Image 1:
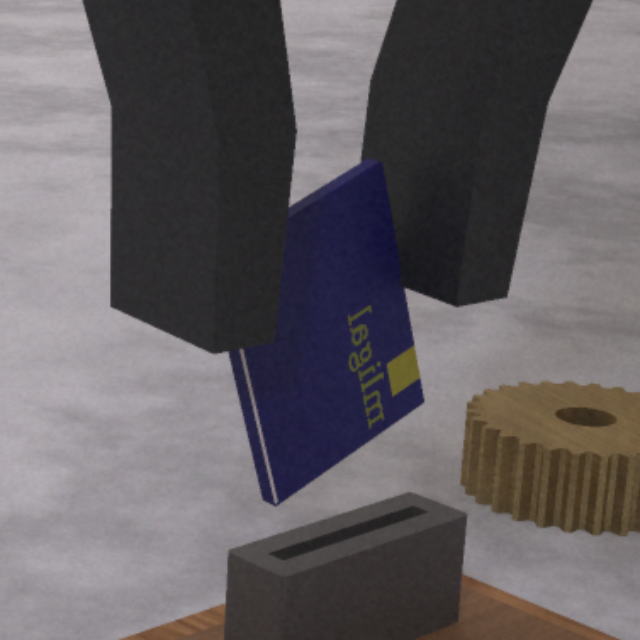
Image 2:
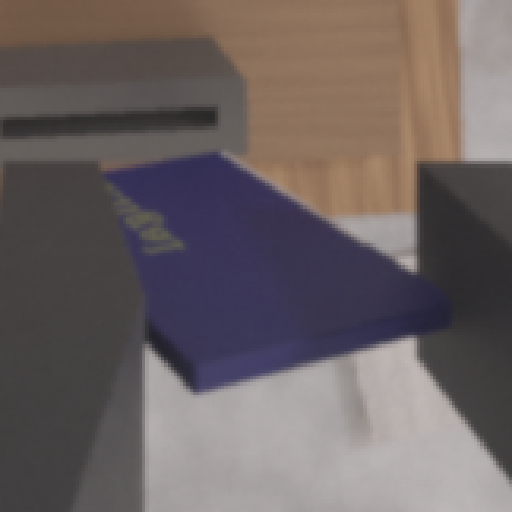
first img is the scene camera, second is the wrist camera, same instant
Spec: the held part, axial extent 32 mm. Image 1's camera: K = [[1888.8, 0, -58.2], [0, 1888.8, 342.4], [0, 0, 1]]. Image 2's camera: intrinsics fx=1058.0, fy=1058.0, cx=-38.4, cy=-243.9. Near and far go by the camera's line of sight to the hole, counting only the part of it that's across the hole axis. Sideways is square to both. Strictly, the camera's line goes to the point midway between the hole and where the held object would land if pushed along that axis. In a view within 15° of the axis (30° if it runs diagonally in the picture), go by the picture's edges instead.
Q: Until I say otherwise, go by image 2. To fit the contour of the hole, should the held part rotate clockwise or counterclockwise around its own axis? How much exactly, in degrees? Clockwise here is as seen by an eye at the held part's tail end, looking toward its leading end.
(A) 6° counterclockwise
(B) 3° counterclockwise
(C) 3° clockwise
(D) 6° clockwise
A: B
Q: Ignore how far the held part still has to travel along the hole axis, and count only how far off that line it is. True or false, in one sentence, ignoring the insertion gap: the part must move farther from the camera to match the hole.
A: False, it must not move farther from the camera.
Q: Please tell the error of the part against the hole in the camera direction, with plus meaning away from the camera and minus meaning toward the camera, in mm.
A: +1.6 mm
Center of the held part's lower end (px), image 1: (345, 451)
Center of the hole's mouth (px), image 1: (350, 532)
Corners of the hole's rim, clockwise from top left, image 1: (267, 553), (413, 505), (429, 512), (283, 560)
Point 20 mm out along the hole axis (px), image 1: (362, 366)
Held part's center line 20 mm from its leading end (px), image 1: (315, 303)
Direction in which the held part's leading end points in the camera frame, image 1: [0.27, 0.84, 0.48]
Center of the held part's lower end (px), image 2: (121, 176)
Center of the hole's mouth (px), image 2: (109, 123)
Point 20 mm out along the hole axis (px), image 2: (142, 210)
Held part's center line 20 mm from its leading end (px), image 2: (238, 269)
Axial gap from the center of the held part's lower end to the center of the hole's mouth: 9.2 mm
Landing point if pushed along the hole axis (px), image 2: (107, 139)
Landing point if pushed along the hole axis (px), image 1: (340, 526)
